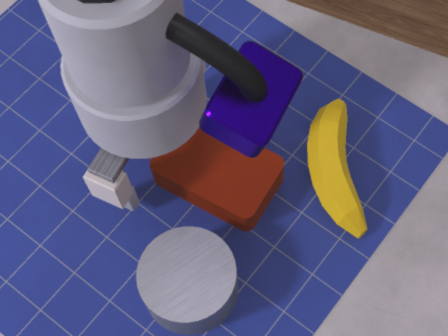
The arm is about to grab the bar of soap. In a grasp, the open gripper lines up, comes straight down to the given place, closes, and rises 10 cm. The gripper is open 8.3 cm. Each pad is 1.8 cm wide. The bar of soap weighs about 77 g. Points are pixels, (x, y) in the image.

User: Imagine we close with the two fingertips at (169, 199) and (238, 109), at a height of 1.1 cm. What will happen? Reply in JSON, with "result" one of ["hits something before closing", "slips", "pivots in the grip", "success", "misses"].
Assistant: {"result": "success"}
